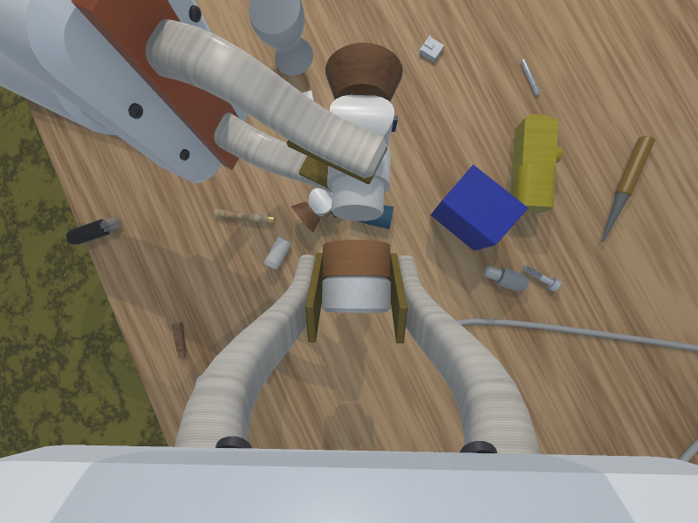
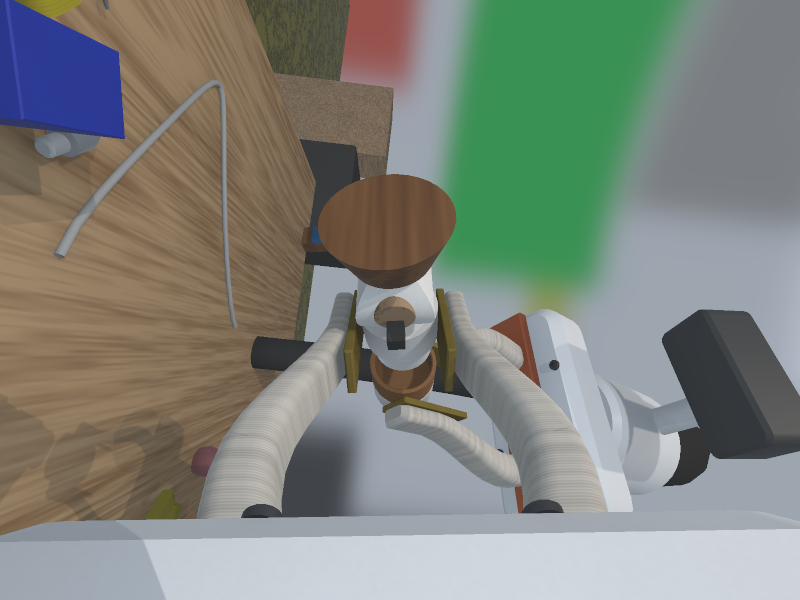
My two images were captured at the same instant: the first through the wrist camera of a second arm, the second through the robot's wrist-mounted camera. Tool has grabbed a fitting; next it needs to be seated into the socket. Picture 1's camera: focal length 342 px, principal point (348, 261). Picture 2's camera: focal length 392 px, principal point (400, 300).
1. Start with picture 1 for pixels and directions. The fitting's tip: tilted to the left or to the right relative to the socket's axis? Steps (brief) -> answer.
Tip at (357, 213)
50 mm back along its center line: (362, 94)
If it were straight, that would be at (358, 88)
The difference has a component of 4.9 px to the right
At about 2.53 px/mm, that's 4.9 / 2.53 = 1.9 mm
Its back end leans asin(1.9 / 50) = 2° that way, so its tip points to the left
=> left

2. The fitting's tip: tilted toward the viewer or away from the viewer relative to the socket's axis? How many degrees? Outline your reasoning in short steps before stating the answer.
Tip at (357, 213)
50 mm back along its center line: (362, 94)
If it were straight, that would be at (358, 88)
The difference has a component of 5.0 px away from the viewer
At about 1.57 px/mm, that's 5.0 / 1.57 = 3.2 mm
Its back end leans asin(3.2 / 50) = 4° that way, so its tip points toward the viewer
=> toward, 4 degrees

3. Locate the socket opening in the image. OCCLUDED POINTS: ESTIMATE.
(356, 246)

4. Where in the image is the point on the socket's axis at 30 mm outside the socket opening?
(357, 167)

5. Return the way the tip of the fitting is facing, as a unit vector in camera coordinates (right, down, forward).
[-0.05, 0.98, -0.19]

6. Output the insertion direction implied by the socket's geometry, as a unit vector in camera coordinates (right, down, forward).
[-0.01, 0.99, -0.13]

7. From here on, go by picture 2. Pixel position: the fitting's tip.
(403, 346)

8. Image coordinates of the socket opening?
(403, 361)

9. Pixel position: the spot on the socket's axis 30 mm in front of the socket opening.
(403, 320)

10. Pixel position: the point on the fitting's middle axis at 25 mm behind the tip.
(397, 304)

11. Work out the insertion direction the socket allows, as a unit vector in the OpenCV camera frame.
[0.01, 0.56, 0.83]

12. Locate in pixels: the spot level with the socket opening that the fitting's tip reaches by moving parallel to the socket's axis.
(403, 361)

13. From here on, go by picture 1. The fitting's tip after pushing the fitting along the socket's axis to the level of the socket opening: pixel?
(356, 246)

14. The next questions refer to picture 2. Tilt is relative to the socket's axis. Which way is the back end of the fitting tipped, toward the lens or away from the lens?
Away from the lens

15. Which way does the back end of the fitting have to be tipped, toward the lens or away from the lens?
Toward the lens
